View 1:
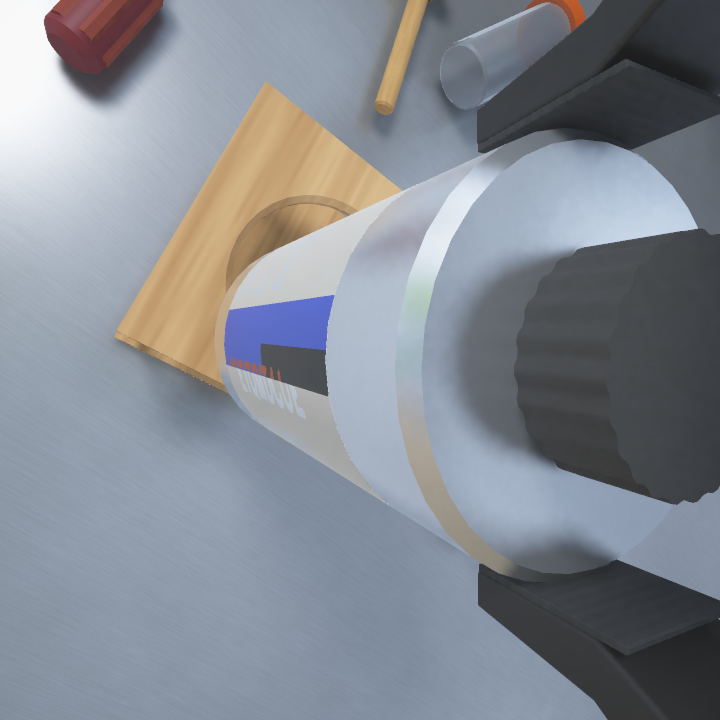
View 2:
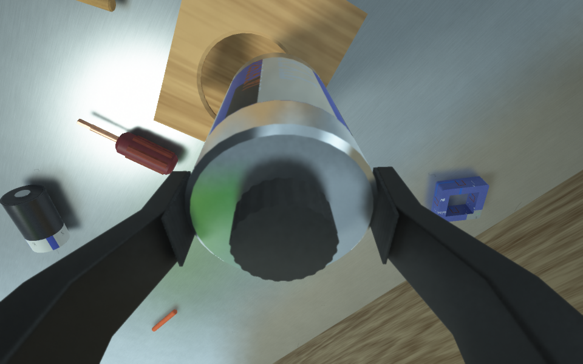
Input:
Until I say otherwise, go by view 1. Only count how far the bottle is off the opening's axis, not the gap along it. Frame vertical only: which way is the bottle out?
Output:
Toward the bottom

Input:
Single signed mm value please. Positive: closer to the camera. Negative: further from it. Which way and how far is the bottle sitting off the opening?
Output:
11.6

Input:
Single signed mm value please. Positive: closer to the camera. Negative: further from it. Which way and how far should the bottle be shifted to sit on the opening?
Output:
-11.6

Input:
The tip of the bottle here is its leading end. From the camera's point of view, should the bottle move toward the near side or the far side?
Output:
Toward the far side.

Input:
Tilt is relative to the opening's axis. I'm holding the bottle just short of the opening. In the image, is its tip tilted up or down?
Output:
Up

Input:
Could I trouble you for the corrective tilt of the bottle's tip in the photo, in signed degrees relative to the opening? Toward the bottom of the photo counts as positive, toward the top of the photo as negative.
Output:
+3°

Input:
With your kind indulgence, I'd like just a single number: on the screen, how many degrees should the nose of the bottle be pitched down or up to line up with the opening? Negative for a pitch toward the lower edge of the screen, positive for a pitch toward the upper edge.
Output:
-3°
